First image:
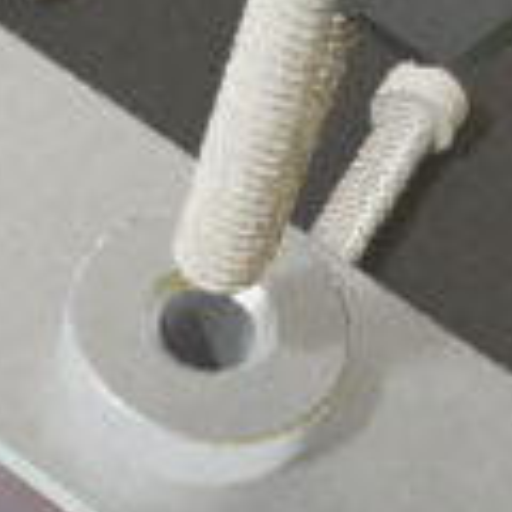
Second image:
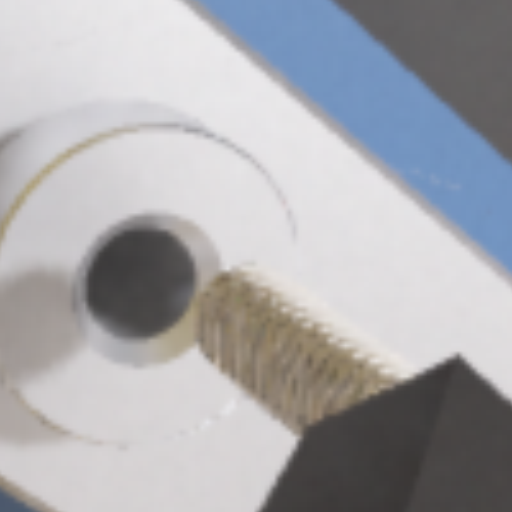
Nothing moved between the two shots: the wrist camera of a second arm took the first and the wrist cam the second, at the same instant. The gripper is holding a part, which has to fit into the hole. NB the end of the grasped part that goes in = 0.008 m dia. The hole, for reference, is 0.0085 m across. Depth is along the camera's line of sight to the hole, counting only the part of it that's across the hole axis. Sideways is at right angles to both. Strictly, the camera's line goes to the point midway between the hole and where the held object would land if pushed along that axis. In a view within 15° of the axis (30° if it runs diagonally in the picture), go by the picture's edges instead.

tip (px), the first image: [221, 256]
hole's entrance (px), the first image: [210, 320]
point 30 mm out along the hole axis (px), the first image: [289, 97]
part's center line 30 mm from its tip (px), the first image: [306, 6]
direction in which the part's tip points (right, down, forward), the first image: [-0.05, 0.48, 0.88]
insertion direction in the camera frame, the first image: [-0.05, 0.47, 0.88]
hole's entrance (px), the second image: [149, 290]
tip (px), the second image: [244, 317]
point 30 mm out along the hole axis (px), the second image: [339, 443]
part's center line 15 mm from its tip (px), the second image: [345, 395]
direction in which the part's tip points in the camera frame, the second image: [-0.54, -0.41, 0.74]
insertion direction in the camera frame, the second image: [-0.53, -0.40, 0.74]
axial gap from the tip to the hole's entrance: 12.3 mm
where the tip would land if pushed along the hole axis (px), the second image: [171, 261]
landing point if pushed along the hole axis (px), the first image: [192, 339]
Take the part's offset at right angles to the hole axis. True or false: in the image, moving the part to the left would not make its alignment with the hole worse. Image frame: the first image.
False
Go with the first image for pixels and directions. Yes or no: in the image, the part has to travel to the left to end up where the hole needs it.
No
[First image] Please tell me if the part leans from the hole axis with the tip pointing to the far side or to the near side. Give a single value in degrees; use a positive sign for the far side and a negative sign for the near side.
0
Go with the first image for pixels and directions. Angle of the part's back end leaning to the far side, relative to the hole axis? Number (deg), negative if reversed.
0
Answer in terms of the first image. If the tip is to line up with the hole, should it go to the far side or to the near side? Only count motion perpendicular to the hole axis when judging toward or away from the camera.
far side
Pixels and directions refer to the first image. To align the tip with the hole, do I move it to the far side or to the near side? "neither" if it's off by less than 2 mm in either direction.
far side
